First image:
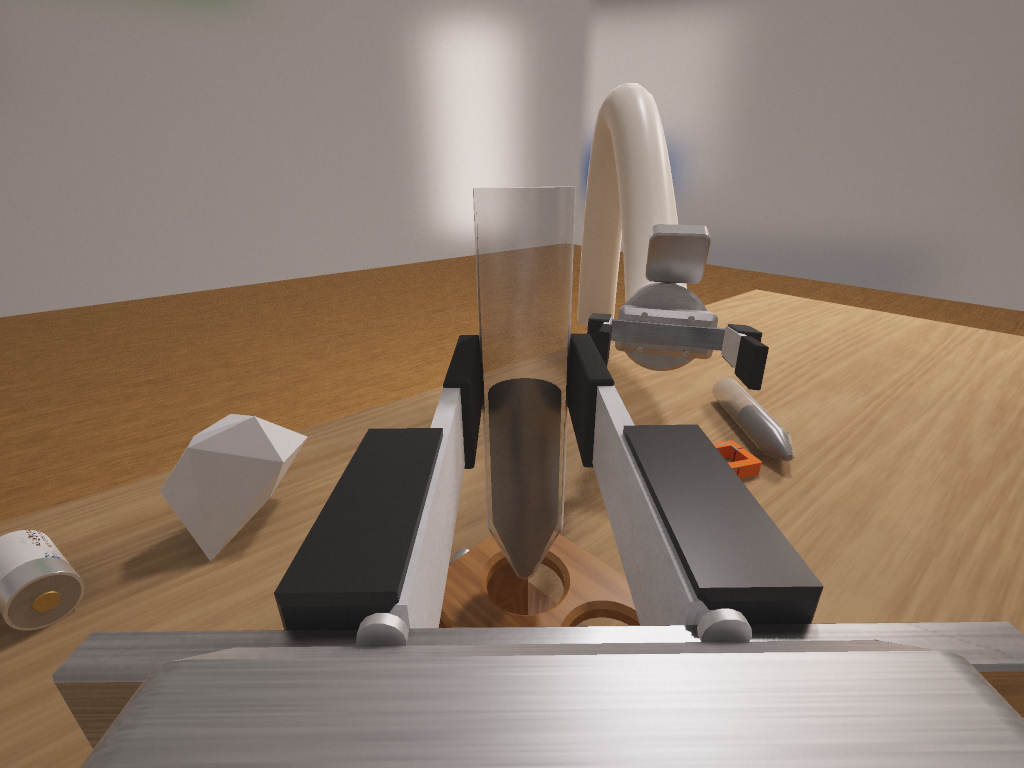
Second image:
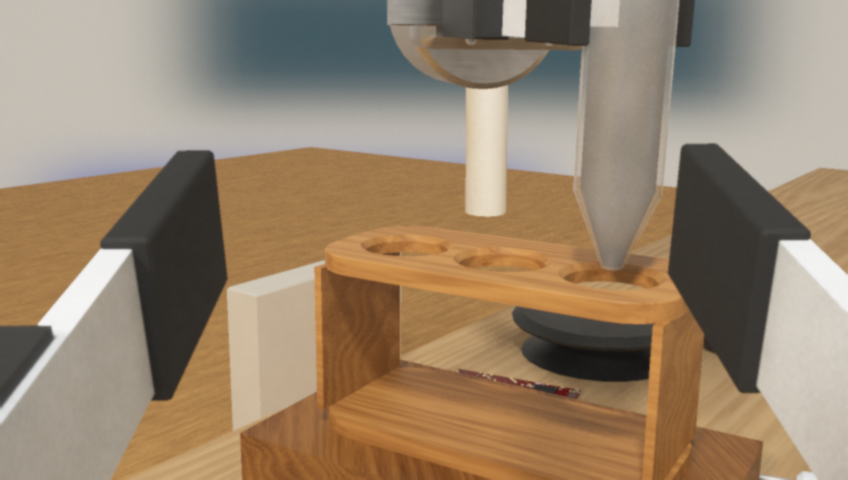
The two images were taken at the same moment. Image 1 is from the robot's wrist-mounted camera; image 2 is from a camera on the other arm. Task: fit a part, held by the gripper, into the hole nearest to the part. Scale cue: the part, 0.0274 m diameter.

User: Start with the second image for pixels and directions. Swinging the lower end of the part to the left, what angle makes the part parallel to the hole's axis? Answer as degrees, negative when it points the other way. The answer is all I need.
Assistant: -1
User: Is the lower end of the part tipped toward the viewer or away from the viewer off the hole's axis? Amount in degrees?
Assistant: 1 degree away
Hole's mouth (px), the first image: (525, 577)
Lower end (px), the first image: (525, 572)
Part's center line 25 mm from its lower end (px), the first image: (525, 519)
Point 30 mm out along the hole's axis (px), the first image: (525, 515)
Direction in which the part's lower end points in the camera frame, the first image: [0.01, 0.92, 0.39]
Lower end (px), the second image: (611, 267)
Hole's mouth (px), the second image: (611, 275)
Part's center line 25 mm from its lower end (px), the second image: (617, 191)
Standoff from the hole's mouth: 2.6 mm
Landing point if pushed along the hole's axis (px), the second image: (611, 275)
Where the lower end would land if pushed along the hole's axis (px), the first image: (525, 577)
